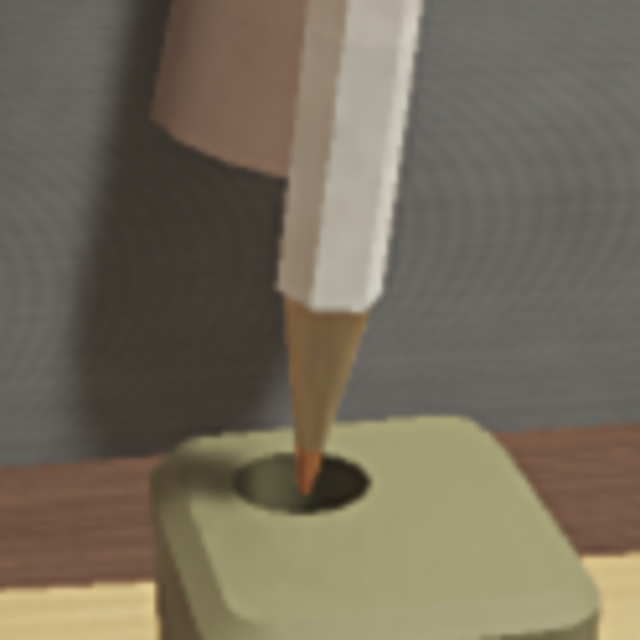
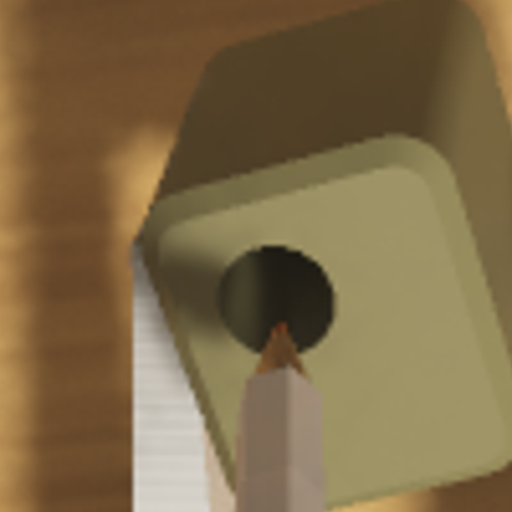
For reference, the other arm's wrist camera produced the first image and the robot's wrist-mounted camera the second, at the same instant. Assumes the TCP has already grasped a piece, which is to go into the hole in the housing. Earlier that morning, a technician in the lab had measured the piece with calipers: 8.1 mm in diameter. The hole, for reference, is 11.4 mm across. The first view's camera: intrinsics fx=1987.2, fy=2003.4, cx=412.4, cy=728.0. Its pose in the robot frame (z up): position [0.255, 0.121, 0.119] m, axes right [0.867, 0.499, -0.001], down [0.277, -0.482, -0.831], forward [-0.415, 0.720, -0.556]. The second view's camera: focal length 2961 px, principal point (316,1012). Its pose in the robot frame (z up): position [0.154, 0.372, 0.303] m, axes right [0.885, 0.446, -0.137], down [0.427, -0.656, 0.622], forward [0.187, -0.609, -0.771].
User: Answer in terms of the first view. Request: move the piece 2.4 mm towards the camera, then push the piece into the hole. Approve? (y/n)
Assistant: No. That move goes the wrong way. Swing the piece's back end 7° left, pivoting on its leading end. Shift the piece 2.4 mm away from the camera. Then slide it straight in.
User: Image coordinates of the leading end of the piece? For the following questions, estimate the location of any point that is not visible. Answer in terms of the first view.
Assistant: (303,493)
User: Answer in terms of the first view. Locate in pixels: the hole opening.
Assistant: (301,482)
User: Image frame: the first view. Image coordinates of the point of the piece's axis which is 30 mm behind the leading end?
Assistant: (350,120)
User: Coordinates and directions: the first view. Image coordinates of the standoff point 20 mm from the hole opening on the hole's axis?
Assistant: (299,243)
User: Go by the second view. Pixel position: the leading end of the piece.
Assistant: (280,326)
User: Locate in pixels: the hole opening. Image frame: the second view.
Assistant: (276,302)
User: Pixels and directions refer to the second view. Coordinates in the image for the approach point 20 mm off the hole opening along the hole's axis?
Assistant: (248,398)
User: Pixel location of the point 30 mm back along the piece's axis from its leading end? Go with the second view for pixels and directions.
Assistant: (279,472)
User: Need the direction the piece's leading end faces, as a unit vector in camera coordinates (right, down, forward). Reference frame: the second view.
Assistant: [-0.01, -0.61, 0.79]
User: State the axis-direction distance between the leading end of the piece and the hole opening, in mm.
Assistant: 0.2 mm
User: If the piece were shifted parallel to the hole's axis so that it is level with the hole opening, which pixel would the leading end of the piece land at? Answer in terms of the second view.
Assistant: (281,325)
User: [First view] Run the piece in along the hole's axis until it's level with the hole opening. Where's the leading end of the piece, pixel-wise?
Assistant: (303,495)
